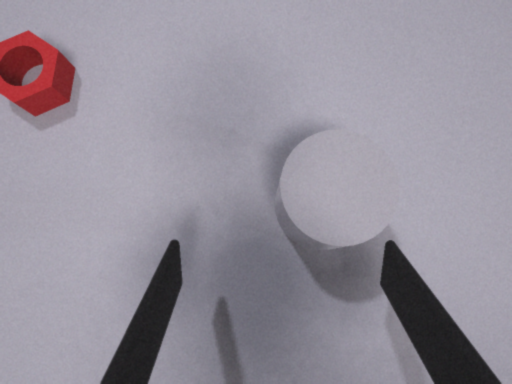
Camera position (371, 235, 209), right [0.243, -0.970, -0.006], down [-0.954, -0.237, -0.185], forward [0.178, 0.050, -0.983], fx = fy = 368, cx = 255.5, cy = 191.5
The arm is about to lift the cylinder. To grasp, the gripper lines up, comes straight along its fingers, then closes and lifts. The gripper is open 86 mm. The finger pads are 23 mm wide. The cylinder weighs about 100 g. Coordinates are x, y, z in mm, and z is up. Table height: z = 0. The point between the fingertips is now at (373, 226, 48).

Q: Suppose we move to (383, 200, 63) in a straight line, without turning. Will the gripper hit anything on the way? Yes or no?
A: No
